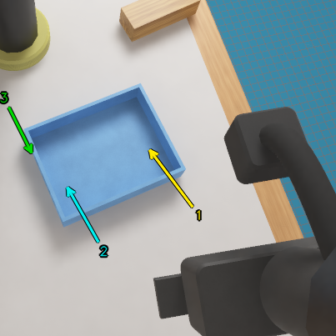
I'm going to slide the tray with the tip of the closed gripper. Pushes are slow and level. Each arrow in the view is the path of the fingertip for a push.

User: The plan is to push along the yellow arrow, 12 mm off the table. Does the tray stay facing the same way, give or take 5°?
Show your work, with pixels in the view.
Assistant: The push goes from (192, 206) to (150, 150).
In the view, it goes mostly up.
The center of mass is at (102, 154).
The push's line passes right of the center of mass.
Pushing up, right of the center of mass, turns it counterclockwise.
Answer: No.
